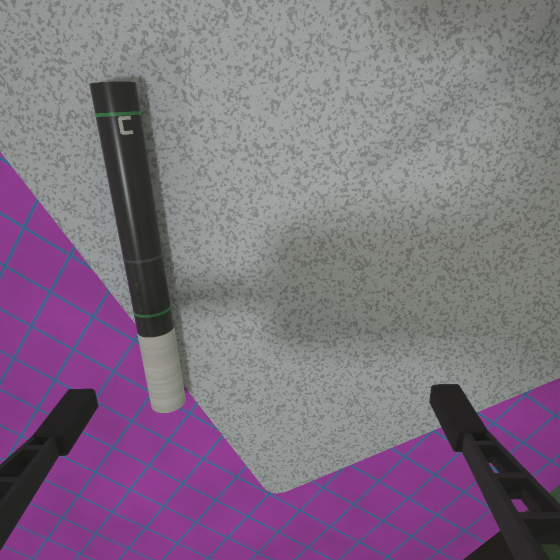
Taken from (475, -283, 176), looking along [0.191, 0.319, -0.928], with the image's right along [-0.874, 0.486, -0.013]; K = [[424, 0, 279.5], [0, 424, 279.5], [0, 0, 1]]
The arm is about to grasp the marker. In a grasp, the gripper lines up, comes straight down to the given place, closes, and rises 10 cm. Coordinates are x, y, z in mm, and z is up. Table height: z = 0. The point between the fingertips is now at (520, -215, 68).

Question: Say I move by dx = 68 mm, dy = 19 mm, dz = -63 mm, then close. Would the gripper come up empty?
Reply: No

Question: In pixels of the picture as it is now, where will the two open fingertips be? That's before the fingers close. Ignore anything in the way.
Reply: (65, 398) and (272, 395)

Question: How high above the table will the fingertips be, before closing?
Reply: 5 mm
